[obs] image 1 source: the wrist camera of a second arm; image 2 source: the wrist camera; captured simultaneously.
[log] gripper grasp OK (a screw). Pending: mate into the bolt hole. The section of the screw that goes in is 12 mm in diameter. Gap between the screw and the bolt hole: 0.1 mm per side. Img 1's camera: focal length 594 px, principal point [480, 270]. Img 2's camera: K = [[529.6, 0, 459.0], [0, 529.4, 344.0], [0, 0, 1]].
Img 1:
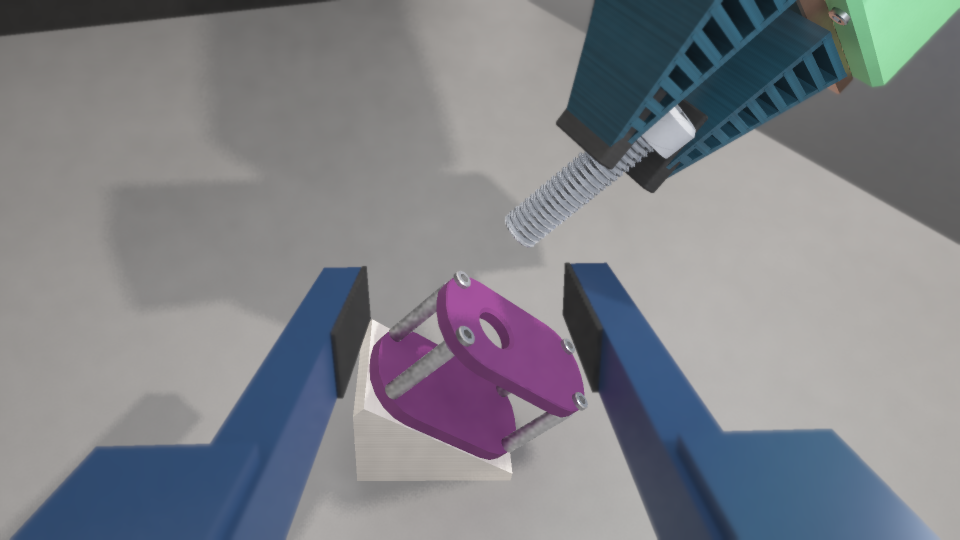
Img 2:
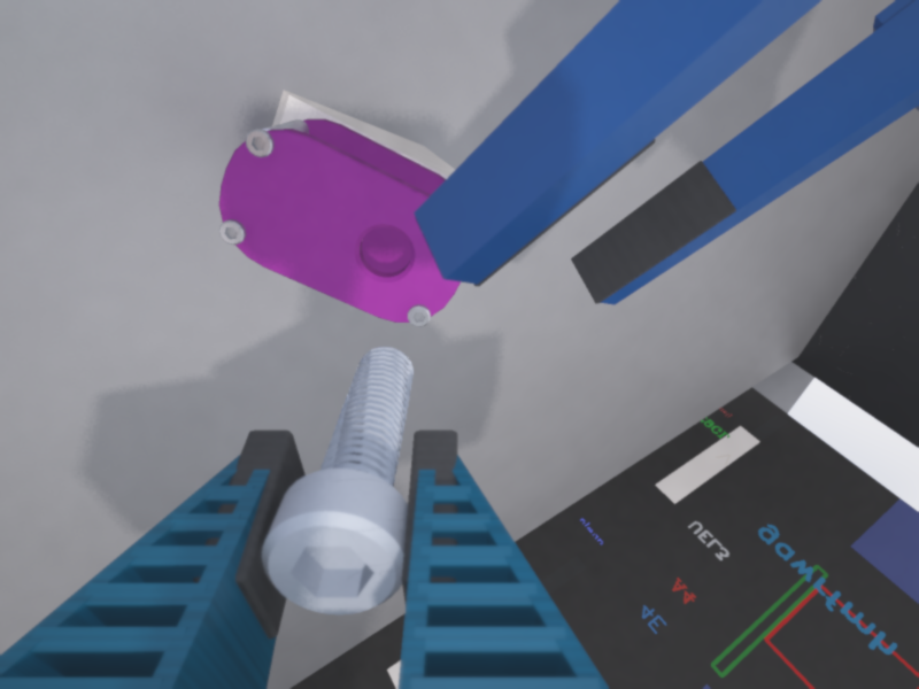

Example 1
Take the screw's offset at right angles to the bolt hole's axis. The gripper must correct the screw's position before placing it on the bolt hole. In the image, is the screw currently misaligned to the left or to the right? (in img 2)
To the right
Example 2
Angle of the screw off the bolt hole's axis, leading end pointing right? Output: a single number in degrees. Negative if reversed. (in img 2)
0.5
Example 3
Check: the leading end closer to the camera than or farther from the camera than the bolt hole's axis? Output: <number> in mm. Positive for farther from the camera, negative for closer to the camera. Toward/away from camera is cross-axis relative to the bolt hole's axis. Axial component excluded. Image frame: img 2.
17.5
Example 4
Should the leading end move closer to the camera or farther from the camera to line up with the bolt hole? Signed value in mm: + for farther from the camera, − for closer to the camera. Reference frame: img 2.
-17.5
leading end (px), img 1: [518, 231]
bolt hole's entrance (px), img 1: [497, 328]
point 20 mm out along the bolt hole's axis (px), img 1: [548, 290]
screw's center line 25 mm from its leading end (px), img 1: [587, 175]
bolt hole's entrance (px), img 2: [384, 254]
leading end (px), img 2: [386, 369]
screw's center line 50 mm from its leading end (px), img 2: [336, 557]
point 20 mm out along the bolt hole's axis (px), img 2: [372, 284]
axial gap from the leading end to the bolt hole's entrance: 20.8 mm
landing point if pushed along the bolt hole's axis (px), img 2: [396, 328]
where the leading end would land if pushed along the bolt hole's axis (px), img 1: [468, 272]
